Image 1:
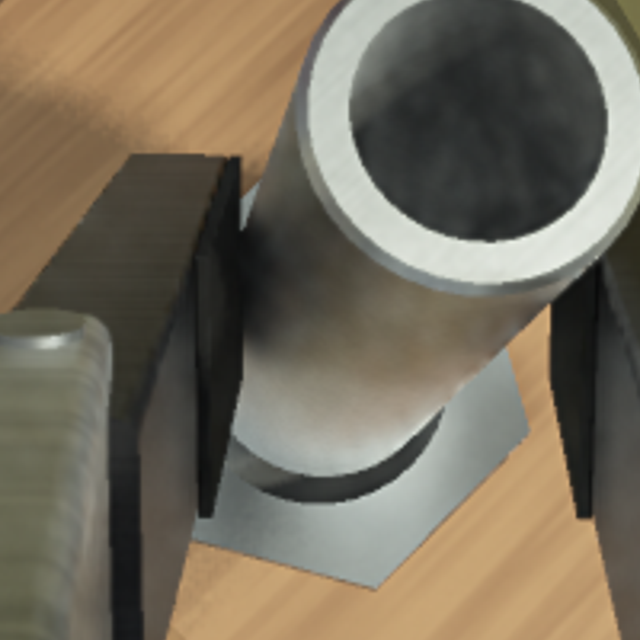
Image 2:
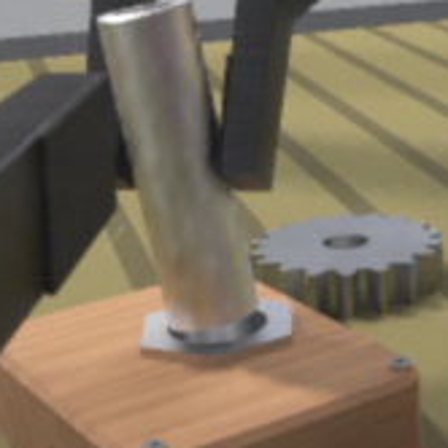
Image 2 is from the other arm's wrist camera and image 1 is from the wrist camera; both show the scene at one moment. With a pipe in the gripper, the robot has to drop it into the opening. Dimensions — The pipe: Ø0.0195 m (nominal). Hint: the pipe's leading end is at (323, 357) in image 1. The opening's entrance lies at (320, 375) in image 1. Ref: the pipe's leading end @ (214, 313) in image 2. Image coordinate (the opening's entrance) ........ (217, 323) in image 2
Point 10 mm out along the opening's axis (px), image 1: (316, 350)
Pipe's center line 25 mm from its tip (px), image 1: (366, 290)
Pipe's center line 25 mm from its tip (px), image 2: (188, 202)
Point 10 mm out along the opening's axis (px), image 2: (214, 279)
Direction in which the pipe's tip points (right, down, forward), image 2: [0.18, 0.97, 0.18]
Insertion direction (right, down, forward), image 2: [0.03, 0.98, 0.21]
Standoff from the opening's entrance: 3 mm
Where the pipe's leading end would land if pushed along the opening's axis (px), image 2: (215, 325)
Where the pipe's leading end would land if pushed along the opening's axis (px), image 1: (323, 364)

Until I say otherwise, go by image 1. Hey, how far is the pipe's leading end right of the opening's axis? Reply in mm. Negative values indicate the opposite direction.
0

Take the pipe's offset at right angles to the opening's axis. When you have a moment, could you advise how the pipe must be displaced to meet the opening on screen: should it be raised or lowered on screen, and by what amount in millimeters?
Lowered, 1 mm

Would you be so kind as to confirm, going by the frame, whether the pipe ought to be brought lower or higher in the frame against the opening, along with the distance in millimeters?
Lower, 1 mm
